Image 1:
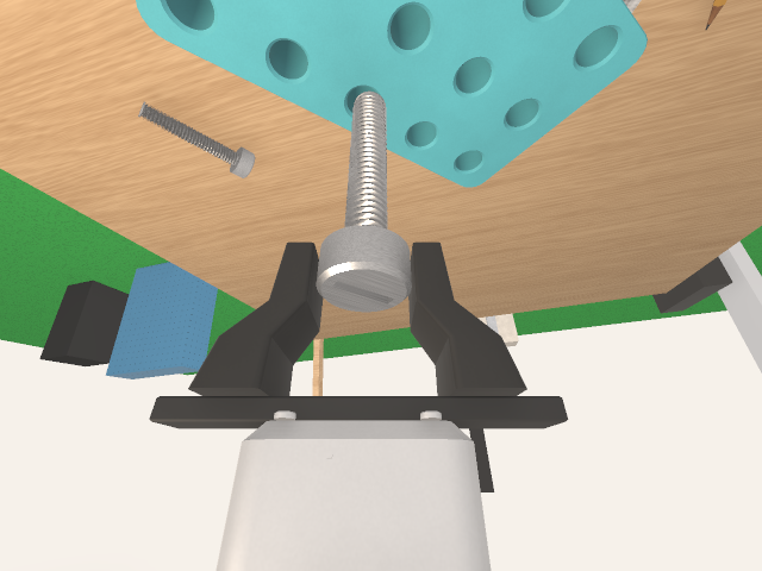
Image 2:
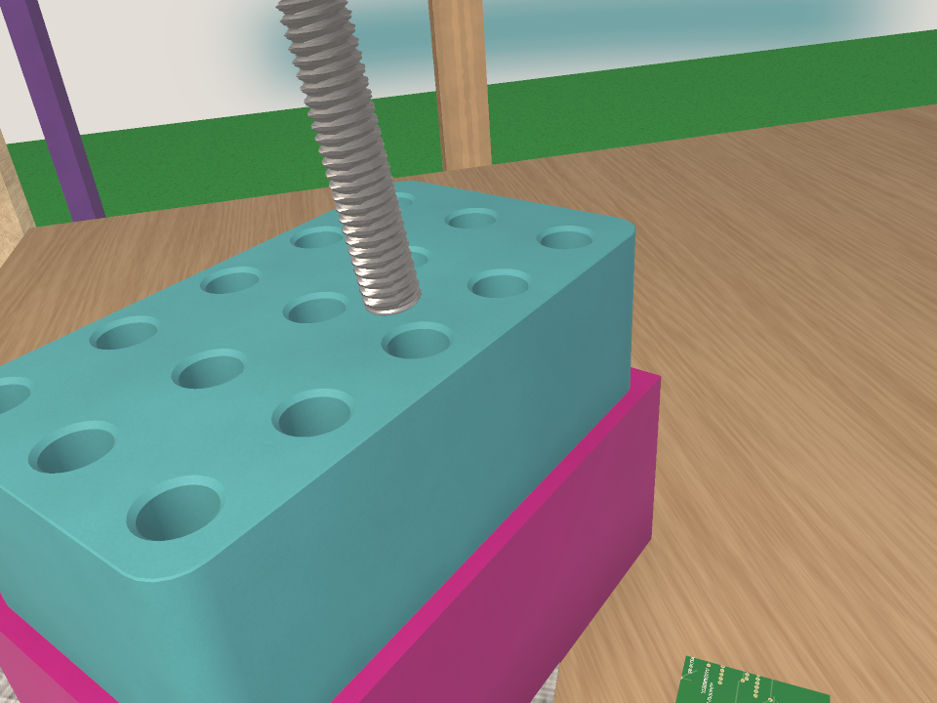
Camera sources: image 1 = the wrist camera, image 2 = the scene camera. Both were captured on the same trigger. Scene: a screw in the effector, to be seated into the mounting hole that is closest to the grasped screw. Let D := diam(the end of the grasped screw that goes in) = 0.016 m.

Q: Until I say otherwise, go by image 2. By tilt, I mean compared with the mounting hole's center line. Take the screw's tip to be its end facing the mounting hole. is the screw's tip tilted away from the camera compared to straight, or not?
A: yes

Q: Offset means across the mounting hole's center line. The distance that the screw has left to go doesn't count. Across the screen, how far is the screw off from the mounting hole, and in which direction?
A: 5.3 mm to the left

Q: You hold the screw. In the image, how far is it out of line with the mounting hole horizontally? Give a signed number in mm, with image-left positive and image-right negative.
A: +5.3 mm

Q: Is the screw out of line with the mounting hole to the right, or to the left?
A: left

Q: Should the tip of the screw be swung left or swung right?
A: It should be swung left.

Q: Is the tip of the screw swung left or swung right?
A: It's swung right.

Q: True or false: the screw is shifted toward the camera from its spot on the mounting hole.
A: False

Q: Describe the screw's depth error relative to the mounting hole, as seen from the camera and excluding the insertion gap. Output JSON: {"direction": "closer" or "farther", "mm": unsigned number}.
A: {"direction": "farther", "mm": 3.9}
